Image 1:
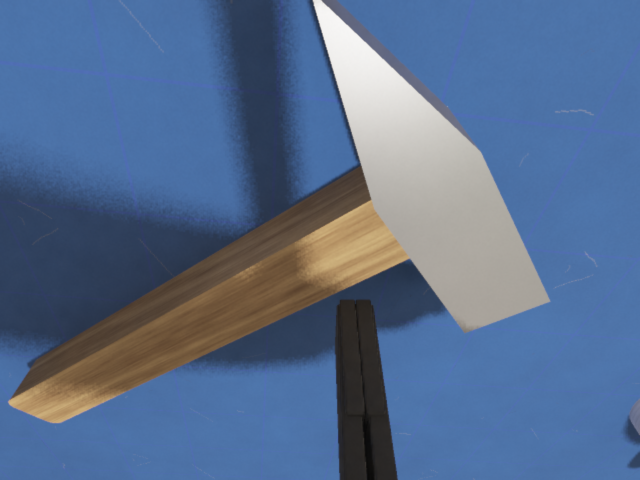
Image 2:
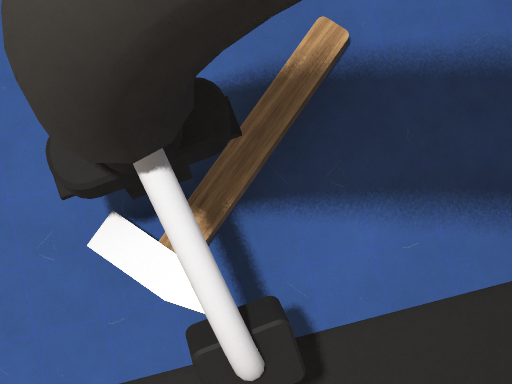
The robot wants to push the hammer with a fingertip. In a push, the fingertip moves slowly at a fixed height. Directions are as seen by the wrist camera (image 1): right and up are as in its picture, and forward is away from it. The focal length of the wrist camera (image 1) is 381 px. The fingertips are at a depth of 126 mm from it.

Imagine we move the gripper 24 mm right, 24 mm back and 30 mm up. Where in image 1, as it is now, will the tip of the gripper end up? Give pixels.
(451, 231)

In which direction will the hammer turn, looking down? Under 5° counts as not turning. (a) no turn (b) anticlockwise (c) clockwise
b

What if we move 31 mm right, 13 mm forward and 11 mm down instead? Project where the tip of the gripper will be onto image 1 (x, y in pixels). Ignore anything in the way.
(433, 346)

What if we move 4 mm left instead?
(342, 323)

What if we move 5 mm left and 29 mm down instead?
(339, 409)

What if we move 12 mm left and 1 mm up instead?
(316, 320)

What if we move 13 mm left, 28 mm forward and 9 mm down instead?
(315, 330)
